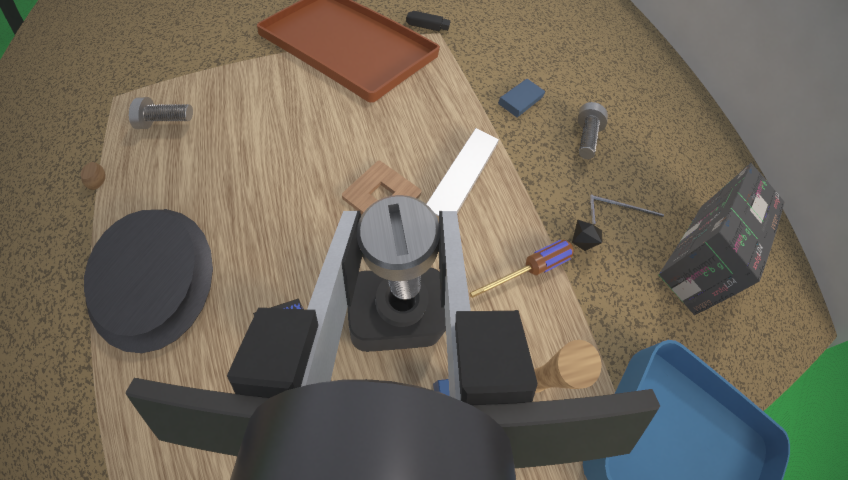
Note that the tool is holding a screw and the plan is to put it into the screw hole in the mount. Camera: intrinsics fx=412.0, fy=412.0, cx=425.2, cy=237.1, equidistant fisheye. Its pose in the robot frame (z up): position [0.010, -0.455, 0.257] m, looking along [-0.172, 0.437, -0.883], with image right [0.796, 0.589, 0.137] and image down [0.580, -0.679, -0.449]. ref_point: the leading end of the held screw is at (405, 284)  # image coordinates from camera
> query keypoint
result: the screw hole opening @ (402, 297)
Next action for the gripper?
Tilt the screw's rear end 7° right and 3° farther from the camera, pivoting on its bottom. Shift the screw 6 mm farther from the camera. Then slide it straight in.
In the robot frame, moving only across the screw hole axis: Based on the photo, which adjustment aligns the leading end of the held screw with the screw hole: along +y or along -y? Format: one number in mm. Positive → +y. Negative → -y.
+5
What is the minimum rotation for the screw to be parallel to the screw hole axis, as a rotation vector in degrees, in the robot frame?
[-6, 5, 0]
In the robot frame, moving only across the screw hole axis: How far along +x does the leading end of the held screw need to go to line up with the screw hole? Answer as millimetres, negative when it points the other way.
-2
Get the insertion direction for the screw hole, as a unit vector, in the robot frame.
[0.00, 0.00, -1.00]
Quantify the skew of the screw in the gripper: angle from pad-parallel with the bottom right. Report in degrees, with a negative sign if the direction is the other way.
0
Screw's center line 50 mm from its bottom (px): (399, 242)
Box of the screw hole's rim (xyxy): [388, 284, 416, 310]
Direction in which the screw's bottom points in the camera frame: [0.00, 0.43, 0.90]
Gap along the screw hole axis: 36 mm
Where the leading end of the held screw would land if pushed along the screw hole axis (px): (399, 306)
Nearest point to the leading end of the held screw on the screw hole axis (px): (408, 274)
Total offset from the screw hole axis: 6 mm
